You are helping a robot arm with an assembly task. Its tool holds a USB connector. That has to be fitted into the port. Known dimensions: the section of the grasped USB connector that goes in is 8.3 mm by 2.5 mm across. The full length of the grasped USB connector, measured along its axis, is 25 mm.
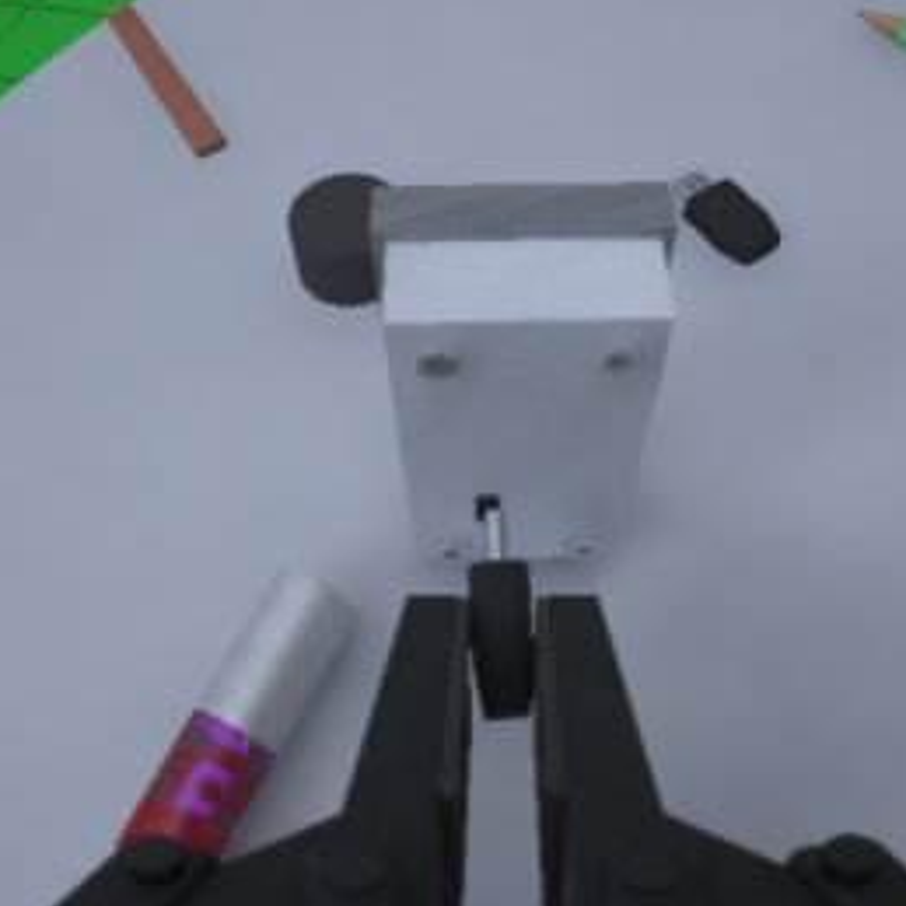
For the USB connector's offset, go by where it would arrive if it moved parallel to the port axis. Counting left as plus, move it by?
1 mm

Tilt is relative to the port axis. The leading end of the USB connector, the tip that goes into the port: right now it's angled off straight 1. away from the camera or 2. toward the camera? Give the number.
2

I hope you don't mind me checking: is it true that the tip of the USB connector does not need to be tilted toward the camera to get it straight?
Yes

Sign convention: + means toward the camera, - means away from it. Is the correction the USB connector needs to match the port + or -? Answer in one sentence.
The correction is -.
